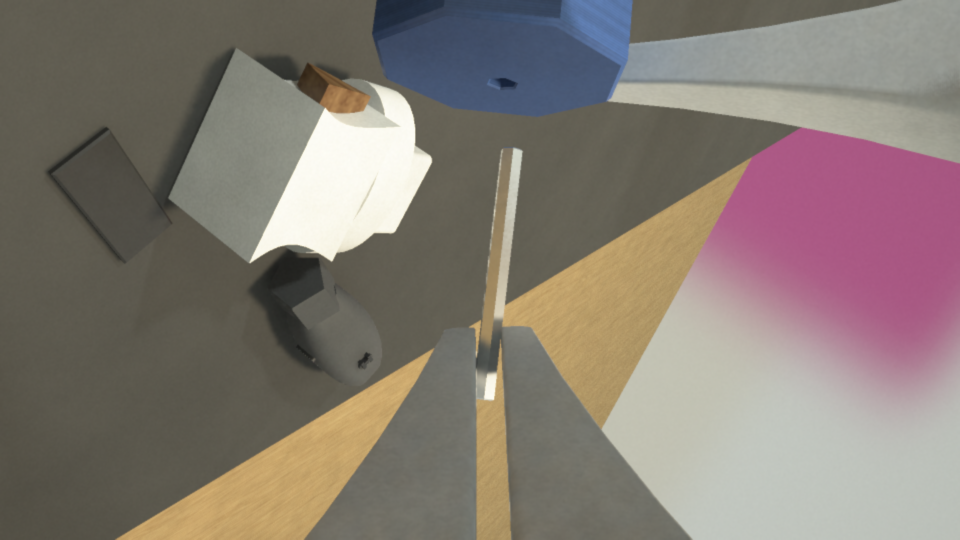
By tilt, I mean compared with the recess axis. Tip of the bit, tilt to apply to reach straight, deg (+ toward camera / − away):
-2°
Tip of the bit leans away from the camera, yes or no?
No
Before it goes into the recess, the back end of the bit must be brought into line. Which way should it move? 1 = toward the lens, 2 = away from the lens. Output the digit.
1
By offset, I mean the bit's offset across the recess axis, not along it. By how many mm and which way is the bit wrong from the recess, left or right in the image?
2.3 mm right
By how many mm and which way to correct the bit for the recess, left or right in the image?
2.3 mm left
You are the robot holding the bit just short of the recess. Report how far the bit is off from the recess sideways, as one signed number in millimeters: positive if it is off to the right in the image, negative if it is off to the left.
+2.3 mm
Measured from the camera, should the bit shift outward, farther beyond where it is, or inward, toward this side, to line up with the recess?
Inward
